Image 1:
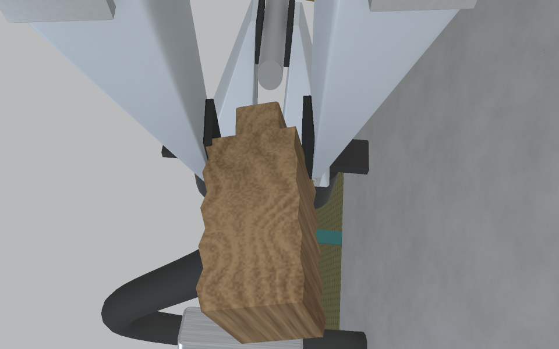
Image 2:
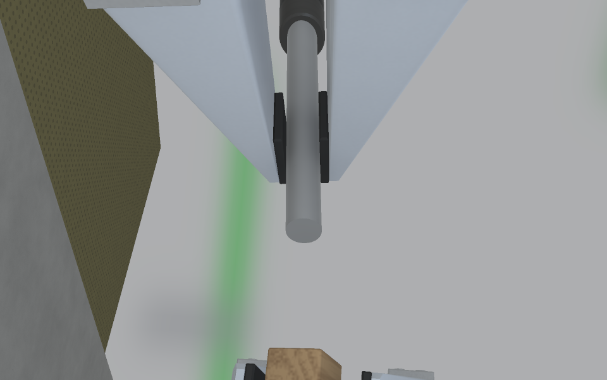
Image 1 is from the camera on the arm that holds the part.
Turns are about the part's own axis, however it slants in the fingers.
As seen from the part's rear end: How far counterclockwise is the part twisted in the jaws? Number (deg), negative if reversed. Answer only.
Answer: 11
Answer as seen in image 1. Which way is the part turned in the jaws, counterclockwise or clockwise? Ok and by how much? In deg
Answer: 11° counterclockwise
